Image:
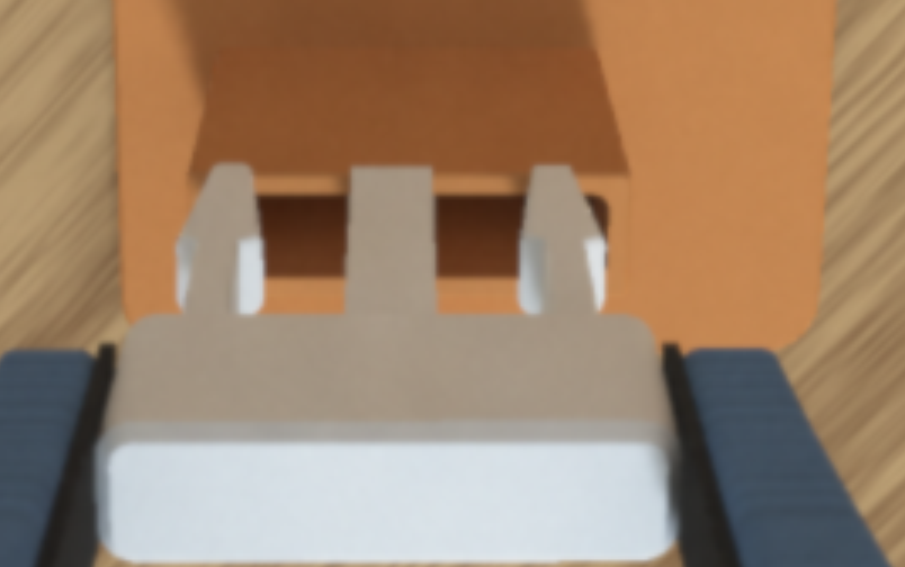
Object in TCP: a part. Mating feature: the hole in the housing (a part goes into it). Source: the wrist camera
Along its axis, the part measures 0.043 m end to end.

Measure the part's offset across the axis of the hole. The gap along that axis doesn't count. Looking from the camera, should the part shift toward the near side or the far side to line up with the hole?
Far side
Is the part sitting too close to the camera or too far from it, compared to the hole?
Too close
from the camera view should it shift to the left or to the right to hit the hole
to the right
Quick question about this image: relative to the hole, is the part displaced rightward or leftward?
It's displaced leftward.
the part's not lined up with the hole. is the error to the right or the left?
to the left
